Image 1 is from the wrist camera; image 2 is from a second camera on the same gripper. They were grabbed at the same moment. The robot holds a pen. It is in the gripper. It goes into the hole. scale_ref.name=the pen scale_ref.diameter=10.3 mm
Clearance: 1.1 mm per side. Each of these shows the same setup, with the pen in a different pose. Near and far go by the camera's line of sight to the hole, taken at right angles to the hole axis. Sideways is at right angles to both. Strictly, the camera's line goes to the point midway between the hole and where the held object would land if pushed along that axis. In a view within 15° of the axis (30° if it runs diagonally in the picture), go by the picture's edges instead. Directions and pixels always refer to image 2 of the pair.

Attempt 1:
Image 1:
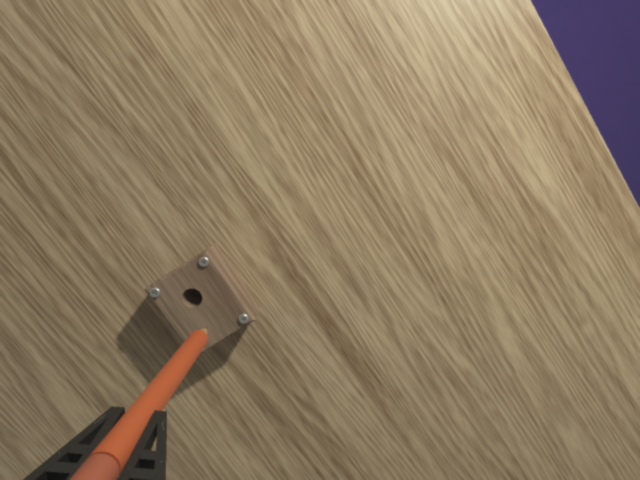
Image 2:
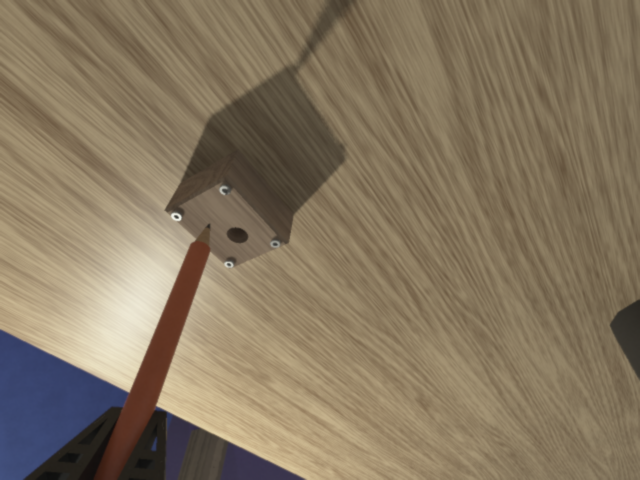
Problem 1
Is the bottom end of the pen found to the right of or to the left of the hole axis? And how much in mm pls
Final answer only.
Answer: Left, 16.2 mm
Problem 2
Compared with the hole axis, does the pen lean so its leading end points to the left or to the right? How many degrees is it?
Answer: Left, 1 degree
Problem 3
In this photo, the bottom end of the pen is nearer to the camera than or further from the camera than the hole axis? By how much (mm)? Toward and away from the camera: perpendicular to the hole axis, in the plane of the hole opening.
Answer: Nearer, 10.5 mm
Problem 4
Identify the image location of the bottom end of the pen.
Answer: (209, 224)
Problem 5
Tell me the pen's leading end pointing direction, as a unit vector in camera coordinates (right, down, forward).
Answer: [0.04, -0.70, 0.71]
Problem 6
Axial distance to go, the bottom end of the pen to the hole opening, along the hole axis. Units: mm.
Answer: 9.5 mm

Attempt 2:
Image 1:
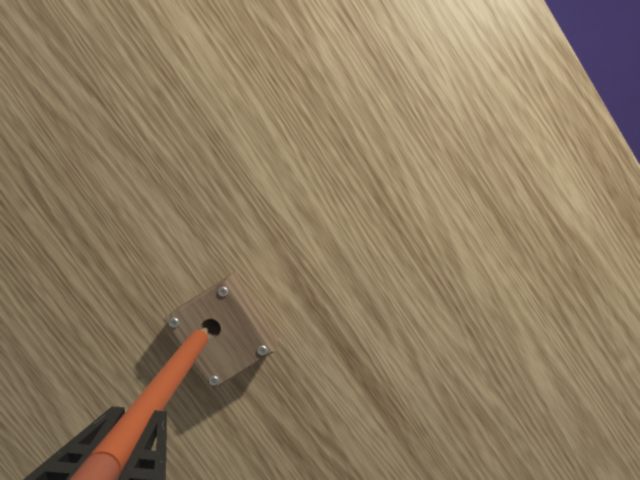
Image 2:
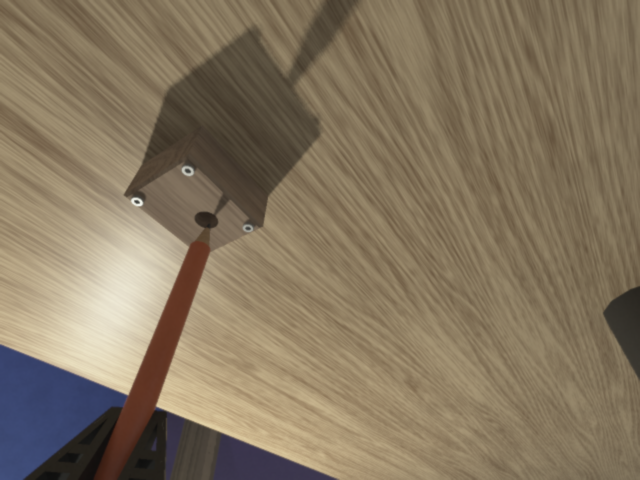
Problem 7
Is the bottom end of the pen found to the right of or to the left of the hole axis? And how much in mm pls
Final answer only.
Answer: Right, 2.1 mm
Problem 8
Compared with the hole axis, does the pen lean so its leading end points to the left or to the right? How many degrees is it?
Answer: Right, 2 degrees
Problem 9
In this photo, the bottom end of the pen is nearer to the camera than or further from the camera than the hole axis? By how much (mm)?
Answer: Further, 0.1 mm
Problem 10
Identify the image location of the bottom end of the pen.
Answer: (209, 224)
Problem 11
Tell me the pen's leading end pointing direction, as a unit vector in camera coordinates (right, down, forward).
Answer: [0.04, -0.70, 0.71]
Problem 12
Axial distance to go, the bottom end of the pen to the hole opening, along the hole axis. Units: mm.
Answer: 2.0 mm

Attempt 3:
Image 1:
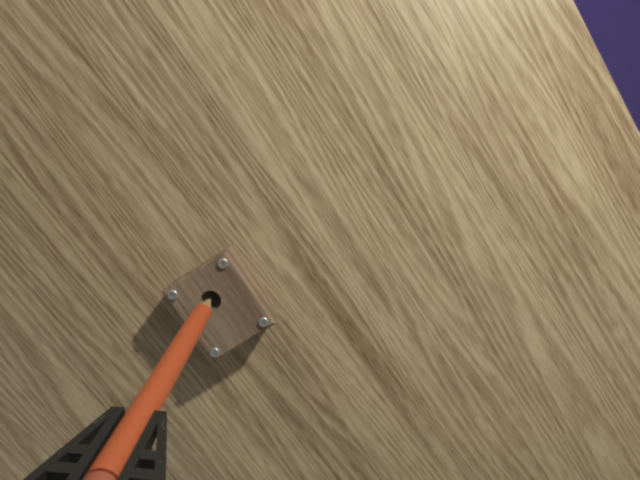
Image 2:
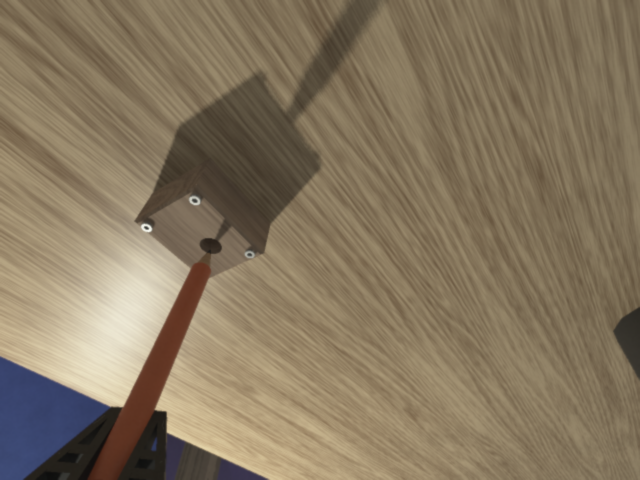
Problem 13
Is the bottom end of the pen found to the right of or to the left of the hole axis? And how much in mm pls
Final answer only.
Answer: Right, 0.6 mm
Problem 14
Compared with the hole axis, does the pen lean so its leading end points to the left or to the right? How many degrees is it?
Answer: Right, 2 degrees
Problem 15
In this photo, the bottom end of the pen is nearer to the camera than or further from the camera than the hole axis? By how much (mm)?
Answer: Further, 2.0 mm
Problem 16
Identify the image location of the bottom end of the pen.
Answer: (210, 250)
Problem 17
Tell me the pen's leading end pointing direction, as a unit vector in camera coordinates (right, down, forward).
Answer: [0.00, -0.55, 0.84]
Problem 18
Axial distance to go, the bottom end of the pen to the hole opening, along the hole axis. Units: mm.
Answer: 1.3 mm
